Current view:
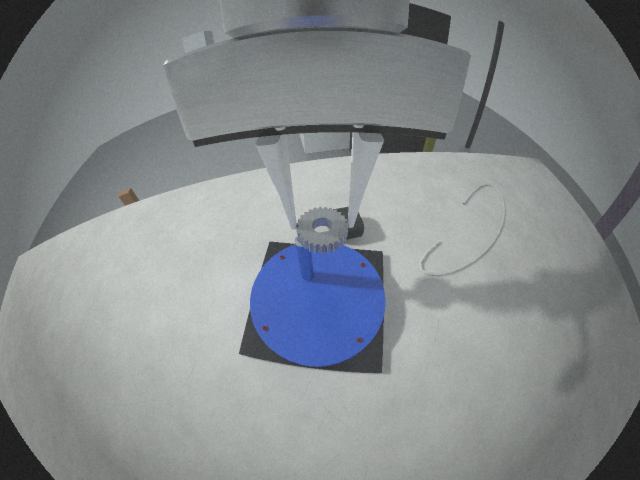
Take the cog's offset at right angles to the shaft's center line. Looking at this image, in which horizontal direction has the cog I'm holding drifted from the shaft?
To the right.
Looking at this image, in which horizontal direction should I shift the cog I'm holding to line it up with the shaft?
To the left.
